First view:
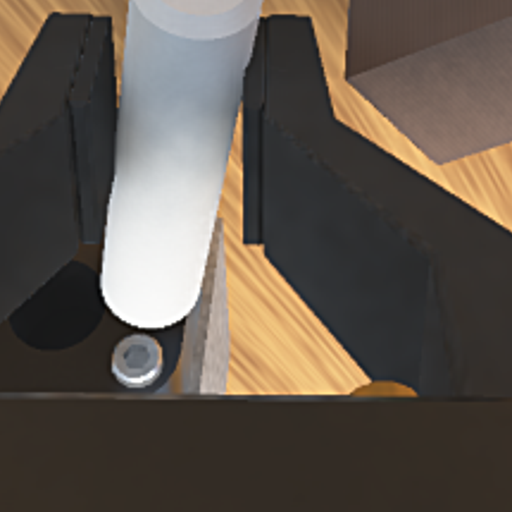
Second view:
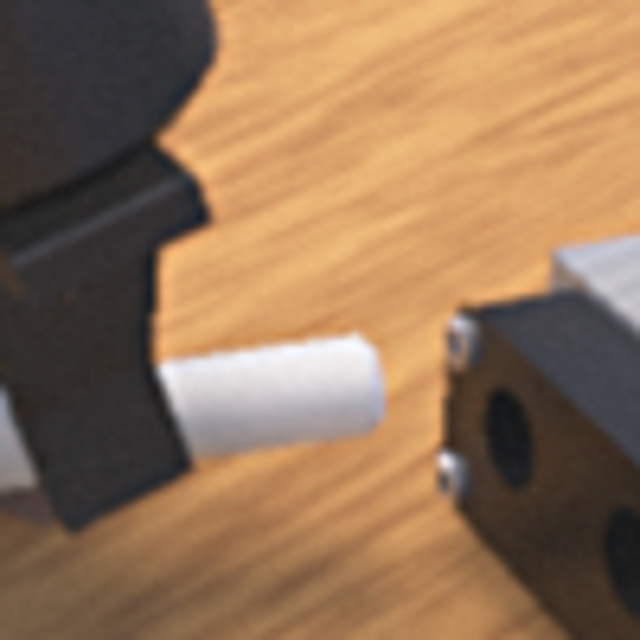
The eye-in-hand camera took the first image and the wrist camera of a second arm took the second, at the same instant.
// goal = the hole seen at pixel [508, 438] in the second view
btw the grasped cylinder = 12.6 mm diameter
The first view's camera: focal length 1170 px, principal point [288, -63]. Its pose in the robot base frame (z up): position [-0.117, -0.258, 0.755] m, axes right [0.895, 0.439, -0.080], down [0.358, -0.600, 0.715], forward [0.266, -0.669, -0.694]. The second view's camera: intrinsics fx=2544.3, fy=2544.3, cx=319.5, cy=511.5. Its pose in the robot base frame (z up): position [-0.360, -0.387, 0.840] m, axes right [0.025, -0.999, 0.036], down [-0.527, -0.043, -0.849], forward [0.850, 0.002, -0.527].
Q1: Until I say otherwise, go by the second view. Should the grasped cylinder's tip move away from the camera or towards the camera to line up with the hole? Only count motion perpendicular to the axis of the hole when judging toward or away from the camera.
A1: towards
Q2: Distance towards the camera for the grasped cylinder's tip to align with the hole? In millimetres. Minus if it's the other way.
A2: 10.6
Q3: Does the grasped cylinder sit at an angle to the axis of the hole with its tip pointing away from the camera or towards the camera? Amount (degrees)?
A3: 8° towards
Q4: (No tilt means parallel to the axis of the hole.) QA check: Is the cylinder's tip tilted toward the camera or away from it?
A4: The tip is tilted 8° toward the camera.
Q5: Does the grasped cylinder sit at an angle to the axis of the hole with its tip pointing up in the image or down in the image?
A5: down
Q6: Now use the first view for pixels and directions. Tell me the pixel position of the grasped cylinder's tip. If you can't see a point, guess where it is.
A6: [150, 286]
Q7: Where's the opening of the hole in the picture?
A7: [57, 303]
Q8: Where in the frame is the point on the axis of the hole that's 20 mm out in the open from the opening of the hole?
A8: [36, 228]
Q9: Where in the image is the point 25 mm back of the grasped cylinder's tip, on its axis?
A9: [167, 175]
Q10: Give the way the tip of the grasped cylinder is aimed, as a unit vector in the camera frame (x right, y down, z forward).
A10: [-0.16, 0.71, 0.69]
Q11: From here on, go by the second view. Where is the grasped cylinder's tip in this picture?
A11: [373, 384]
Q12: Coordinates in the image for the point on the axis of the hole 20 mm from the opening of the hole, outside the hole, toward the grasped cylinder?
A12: [363, 467]
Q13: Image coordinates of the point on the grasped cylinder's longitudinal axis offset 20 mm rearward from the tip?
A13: [220, 406]
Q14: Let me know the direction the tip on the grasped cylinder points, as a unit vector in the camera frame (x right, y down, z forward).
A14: [0.96, -0.15, 0.23]
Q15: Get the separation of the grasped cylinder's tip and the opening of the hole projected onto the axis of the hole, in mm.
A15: 12.1
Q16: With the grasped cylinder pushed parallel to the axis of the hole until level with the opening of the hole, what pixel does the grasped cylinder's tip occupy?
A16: [458, 368]
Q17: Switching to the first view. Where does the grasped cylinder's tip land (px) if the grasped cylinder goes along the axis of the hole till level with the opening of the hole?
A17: [156, 330]
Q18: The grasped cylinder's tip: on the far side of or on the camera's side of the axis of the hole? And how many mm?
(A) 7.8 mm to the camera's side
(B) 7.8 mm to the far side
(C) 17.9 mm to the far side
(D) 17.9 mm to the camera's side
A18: A
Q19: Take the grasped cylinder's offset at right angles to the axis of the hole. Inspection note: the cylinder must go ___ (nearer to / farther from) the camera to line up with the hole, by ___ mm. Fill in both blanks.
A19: Farther from, 7.8 mm
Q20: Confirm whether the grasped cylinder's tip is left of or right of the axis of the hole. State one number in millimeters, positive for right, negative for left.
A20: 12.2
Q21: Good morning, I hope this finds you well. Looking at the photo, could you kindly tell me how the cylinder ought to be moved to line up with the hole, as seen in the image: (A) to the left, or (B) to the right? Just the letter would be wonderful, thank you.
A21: A
